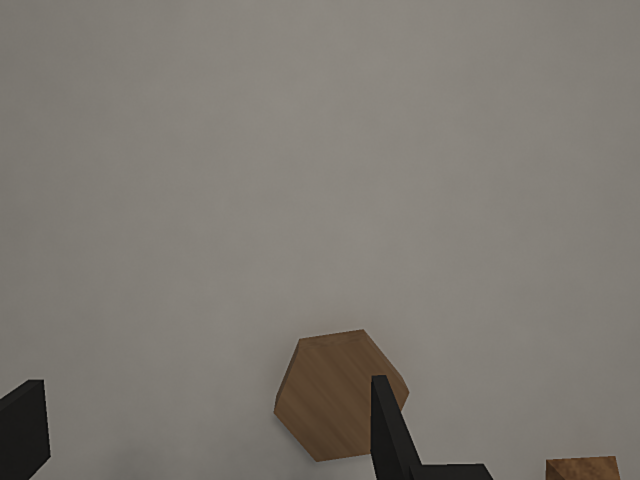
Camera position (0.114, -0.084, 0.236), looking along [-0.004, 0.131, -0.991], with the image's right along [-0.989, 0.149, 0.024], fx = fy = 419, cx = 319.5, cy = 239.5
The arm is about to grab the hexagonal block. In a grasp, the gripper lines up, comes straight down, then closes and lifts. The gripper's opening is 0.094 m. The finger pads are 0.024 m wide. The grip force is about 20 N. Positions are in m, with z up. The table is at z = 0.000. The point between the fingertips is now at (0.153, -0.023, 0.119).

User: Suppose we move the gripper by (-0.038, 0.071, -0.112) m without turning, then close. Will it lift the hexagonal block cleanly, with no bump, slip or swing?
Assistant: Yes.

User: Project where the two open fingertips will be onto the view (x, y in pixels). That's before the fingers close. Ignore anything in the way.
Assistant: (261, 414) and (422, 412)

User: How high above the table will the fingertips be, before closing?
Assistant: 0.007 m

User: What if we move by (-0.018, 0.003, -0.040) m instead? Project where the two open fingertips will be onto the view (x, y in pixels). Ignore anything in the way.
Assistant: (161, 360) and (401, 357)

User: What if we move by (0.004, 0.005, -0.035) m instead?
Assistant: (98, 379) and (347, 376)
